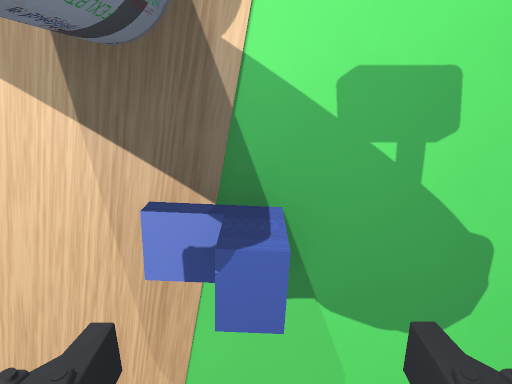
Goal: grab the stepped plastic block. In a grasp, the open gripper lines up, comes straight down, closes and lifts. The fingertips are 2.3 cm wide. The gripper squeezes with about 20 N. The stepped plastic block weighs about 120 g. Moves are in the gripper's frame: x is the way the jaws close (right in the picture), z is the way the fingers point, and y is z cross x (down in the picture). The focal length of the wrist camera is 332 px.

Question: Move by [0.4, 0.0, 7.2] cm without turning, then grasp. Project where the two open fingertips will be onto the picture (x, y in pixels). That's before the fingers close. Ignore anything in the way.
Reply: [175, 256] and [361, 255]

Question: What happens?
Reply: It's held firmly, and lifts cleanly.

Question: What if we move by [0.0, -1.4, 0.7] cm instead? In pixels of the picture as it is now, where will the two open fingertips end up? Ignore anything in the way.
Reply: [120, 306] and [403, 305]

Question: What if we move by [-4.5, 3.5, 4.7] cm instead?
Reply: [80, 335] and [278, 334]
